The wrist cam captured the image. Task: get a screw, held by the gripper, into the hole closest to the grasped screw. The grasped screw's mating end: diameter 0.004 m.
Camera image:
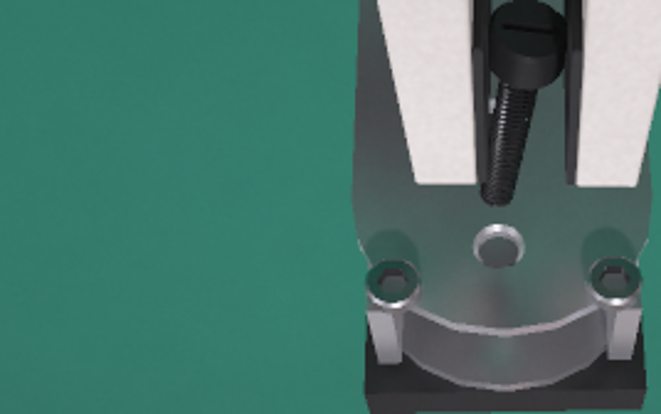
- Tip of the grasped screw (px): (496, 193)
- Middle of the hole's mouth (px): (498, 246)
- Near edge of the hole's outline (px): (499, 264)
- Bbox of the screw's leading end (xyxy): [479, 179, 513, 208]
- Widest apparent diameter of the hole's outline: 42 px
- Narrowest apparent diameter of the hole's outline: 36 px
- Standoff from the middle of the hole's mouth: 10.7 mm
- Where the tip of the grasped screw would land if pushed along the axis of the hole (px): (497, 245)
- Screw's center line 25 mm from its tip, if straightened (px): (492, 32)
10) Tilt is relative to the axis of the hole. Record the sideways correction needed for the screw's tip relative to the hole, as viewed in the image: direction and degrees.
Right, 8°
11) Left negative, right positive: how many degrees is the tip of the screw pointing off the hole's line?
-8°
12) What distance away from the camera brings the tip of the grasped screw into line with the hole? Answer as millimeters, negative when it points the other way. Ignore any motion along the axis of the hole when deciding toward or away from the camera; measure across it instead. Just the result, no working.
-0.2
